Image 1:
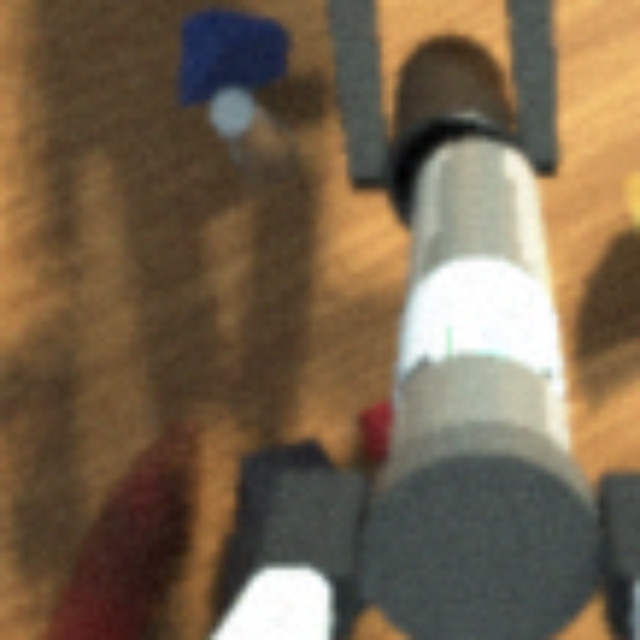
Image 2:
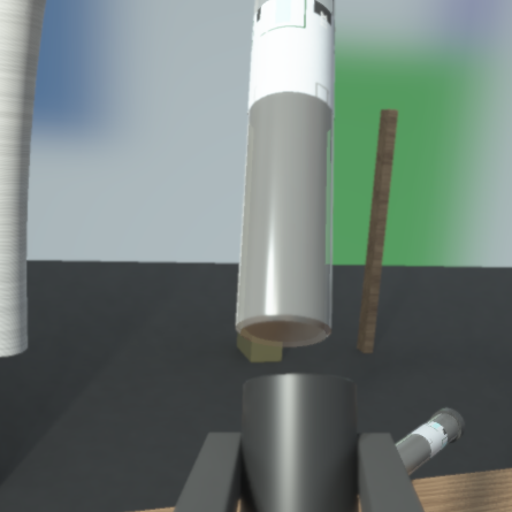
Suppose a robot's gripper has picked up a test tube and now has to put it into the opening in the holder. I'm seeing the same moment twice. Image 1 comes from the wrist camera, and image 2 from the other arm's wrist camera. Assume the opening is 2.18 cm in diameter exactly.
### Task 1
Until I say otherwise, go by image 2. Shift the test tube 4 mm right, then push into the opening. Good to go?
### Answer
Yes. It's already straight, so go ahead.
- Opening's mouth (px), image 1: [454, 182]
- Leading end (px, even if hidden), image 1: [476, 199]
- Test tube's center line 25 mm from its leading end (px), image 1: [477, 252]
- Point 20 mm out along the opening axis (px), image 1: [455, 217]
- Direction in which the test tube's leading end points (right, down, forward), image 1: [-0.01, -0.52, 0.86]
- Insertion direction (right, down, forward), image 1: [-0.03, -0.49, 0.87]
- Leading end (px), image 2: [283, 334]
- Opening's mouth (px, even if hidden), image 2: [300, 385]
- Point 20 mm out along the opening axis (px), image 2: [300, 298]
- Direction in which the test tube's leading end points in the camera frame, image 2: [-0.02, 0.95, -0.31]
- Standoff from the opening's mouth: 11 mm
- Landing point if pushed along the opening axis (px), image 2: [282, 384]
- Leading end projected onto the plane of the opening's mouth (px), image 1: [474, 180]

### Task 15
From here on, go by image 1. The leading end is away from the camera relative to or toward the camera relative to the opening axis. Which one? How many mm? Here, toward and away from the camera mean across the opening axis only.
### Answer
0 mm
